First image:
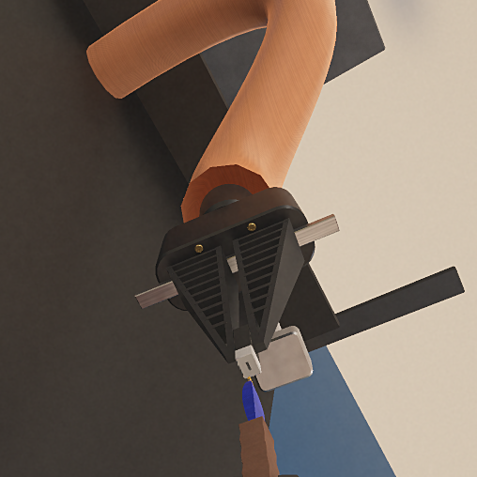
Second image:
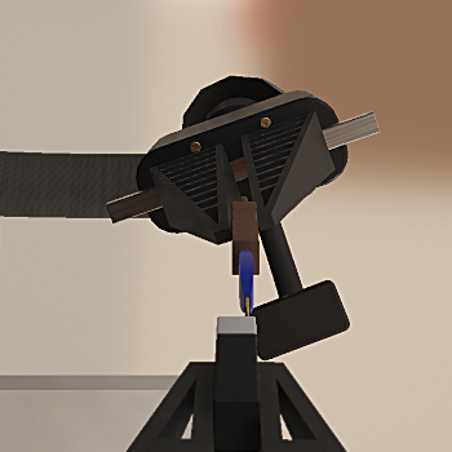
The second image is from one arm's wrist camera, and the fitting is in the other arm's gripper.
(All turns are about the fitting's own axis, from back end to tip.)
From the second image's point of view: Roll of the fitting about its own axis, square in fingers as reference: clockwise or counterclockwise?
Clockwise

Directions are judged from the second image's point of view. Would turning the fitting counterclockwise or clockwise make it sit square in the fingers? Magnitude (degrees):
19 degrees counterclockwise
